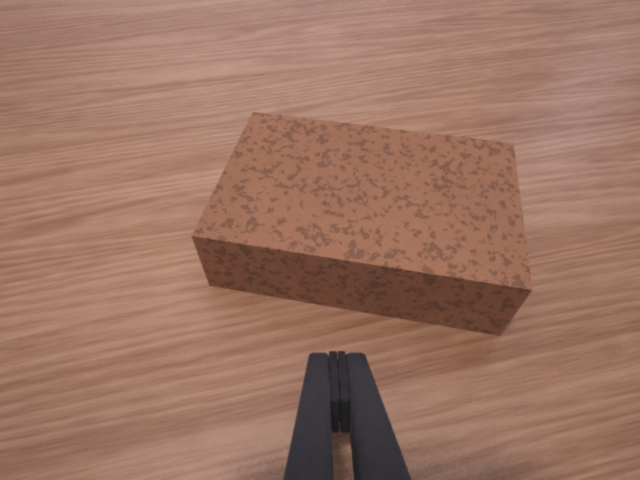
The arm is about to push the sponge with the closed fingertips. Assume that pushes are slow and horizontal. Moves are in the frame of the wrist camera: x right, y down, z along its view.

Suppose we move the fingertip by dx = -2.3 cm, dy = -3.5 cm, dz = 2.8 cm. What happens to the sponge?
It slides, and turns clockwise by about 20° (seen from above).
